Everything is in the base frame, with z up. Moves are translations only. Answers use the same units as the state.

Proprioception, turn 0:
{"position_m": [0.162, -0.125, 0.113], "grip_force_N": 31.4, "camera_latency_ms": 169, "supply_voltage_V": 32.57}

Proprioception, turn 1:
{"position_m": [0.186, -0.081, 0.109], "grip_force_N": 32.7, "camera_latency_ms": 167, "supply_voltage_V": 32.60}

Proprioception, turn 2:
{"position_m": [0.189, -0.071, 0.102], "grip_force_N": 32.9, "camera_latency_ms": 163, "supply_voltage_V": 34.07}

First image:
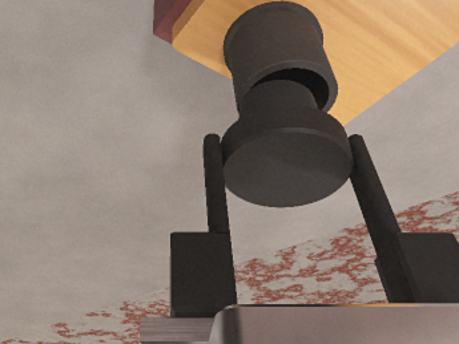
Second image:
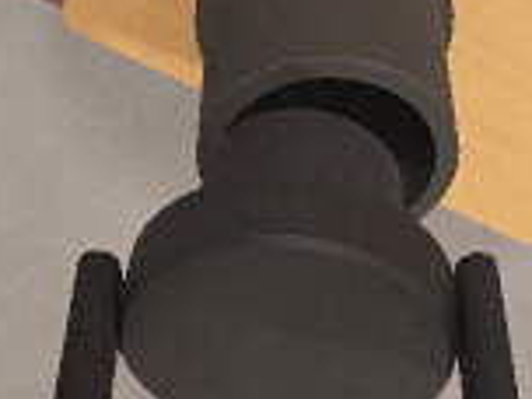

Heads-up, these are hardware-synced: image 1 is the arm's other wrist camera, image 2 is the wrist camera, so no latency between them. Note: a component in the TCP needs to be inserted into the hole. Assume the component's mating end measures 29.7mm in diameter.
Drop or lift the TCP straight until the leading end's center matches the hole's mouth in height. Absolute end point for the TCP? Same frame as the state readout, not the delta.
[0.189, -0.071, 0.101]
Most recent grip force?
32.9 N
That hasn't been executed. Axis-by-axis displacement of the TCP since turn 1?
[0.003, 0.010, -0.007]
